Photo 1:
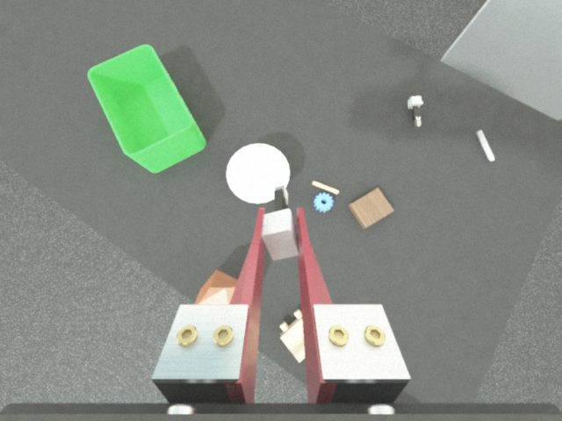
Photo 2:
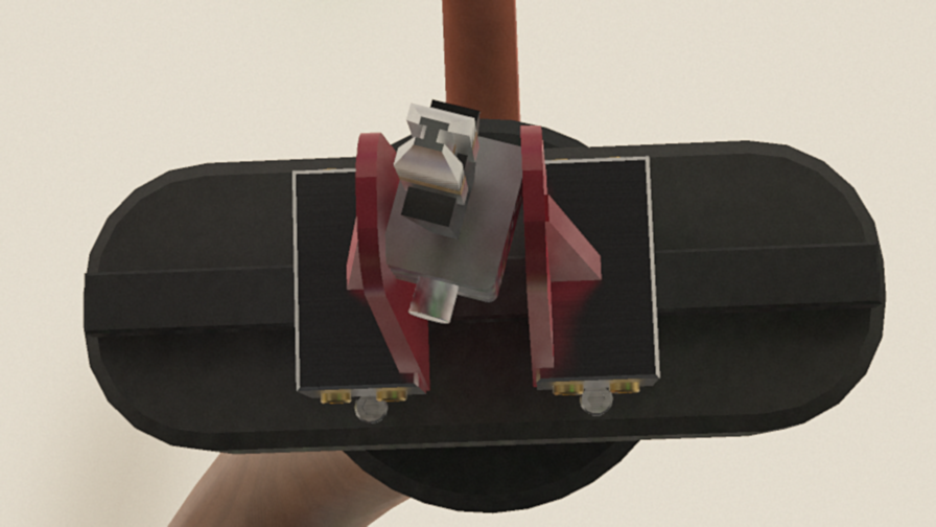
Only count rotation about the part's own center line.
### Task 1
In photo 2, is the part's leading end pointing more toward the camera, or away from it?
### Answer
Toward

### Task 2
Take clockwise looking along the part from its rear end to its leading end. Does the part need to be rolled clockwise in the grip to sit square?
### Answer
Yes

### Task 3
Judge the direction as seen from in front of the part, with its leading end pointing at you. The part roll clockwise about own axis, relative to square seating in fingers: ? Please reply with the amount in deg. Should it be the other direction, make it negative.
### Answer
17
